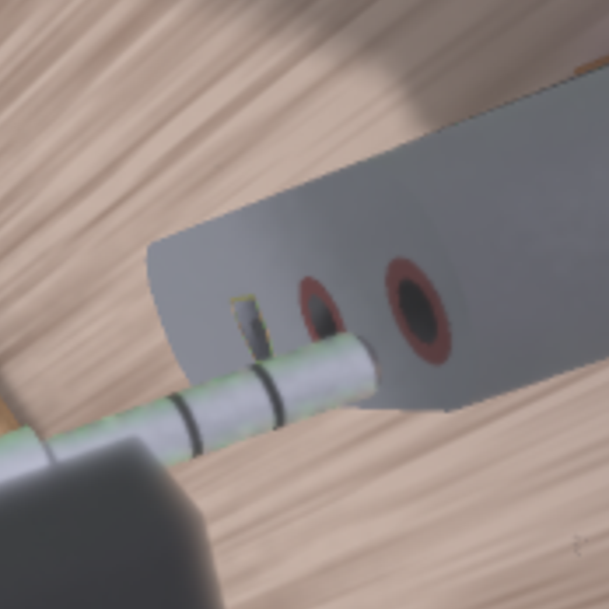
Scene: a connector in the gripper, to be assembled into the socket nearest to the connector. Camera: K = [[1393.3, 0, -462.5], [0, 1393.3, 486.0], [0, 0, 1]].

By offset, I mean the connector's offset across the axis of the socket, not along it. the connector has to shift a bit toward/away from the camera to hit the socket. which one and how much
away, 4.1 mm

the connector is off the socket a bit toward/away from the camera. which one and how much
toward, 4.1 mm

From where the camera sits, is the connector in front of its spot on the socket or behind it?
in front

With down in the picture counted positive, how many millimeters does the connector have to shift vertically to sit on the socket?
-2.7 mm

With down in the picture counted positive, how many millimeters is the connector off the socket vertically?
2.7 mm

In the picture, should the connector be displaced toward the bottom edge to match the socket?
No
